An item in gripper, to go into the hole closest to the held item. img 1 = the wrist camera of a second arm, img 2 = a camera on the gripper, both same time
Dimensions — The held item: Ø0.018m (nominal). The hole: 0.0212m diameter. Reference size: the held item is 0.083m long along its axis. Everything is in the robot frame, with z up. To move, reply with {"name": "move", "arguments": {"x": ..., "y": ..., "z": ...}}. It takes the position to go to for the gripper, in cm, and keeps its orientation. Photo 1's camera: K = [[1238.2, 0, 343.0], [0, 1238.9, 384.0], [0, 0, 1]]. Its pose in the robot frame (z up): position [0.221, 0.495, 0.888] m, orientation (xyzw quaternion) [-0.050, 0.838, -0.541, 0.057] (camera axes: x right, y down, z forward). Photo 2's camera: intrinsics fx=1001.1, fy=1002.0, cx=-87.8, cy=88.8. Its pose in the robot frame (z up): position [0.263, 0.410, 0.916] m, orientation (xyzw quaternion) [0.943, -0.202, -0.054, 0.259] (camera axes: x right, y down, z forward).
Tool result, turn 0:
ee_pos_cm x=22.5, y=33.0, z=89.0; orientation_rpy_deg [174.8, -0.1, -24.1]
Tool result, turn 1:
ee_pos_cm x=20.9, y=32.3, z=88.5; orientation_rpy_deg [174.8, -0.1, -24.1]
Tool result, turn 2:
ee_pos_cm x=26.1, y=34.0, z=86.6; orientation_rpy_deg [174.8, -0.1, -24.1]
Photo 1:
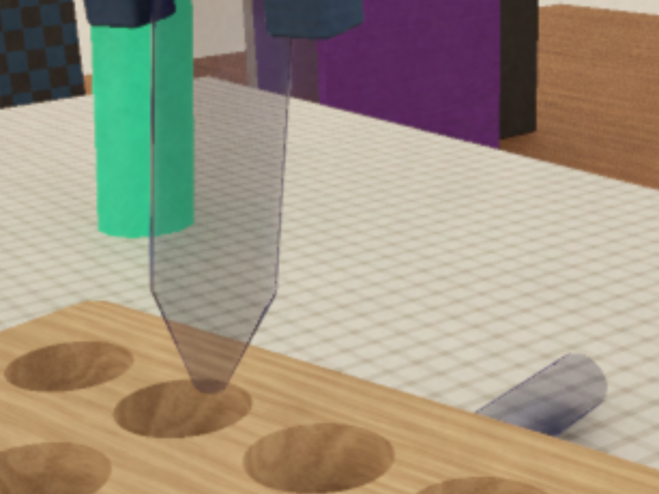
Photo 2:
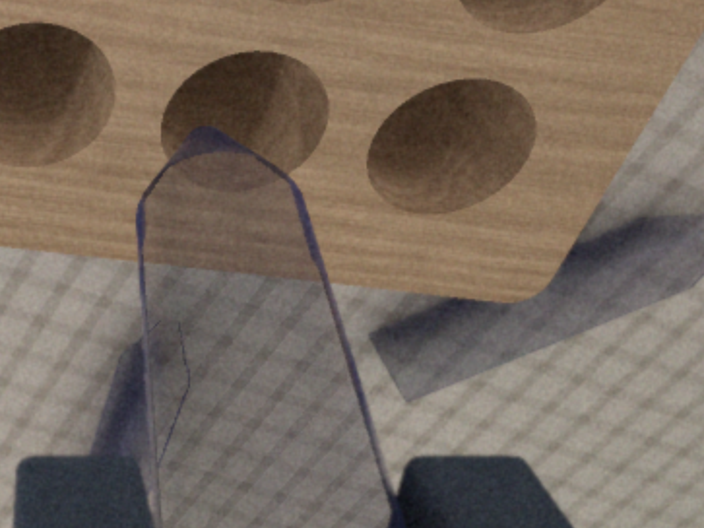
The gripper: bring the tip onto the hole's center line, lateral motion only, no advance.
{"name": "move", "arguments": {"x": 26.6, "y": 33.7, "z": 86.6}}
